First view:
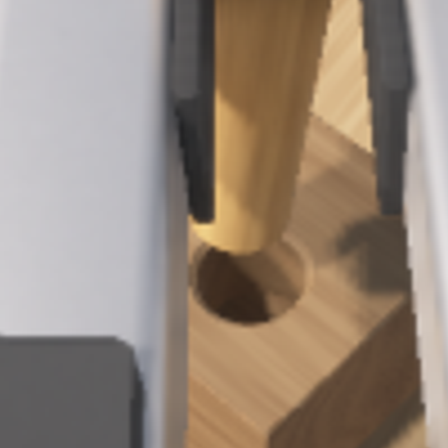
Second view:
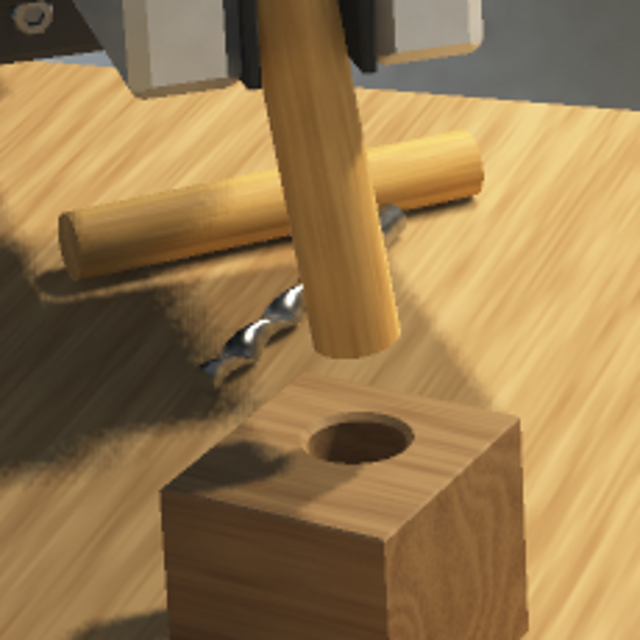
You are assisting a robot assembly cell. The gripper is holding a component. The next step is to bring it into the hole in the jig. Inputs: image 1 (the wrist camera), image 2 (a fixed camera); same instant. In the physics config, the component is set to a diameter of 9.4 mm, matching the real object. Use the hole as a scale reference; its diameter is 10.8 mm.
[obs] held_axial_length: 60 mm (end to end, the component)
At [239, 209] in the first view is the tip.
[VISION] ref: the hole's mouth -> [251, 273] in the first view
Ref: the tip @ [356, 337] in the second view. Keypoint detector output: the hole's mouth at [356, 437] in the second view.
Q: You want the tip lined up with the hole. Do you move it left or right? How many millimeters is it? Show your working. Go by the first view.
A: Tip at [239, 209], hole at [251, 273]
Gap along the axis ≈ 11.8 mm
Pushed straight in, it lands at [245, 271]
Its miss has a component of 5.3 px left
Scale that way ≈ 10.32 px/mm
Offset = 5.3 / 10.32 = 0.5 mm
Final answer: Right, 0.5 mm

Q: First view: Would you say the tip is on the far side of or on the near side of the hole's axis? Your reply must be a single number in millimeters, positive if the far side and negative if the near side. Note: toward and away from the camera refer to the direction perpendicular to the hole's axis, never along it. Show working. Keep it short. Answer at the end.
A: The first view: tip at [239, 209], hole at [251, 273]
The second view: tip at [356, 337], hole at [356, 437]
Let g be the gap along the axis, d the offset away from the first view's camera, and s the offset to the right in the first view
s ≈ -0.5 mm
In the first view it looks 6.0 mm out along the axis: 0.5 g + 0.87 d = 6.0
In the second view it looks 10.5 mm out along the axis: 0.89 g - 0.43 d - 0.14 s = 10.5
Solving: g = 11.8 mm, d = 0.1 mm
Final answer: +0.1

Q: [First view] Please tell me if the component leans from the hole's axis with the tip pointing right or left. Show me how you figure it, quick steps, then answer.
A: Tip at [239, 209]
20 mm back along its center line: [258, 80]
If it were straight, that would be at [226, 81]
The difference has a component of 32.0 px right
At about 12.35 px/mm, that's 32.0 / 12.35 = 2.6 mm
Its rear end leans asin(2.6 / 20) = 7° that way, so its tip points left
Final answer: Left
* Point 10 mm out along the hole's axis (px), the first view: [245, 221]
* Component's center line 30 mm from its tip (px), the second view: [307, 82]
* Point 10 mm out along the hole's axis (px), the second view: [352, 352]
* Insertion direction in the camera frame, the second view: [0.07, 0.95, 0.30]
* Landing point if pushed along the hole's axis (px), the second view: [361, 437]

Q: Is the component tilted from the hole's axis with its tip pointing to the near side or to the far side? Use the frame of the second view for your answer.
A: Far side

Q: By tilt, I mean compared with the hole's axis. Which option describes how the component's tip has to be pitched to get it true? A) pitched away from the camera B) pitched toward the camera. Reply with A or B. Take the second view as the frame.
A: B
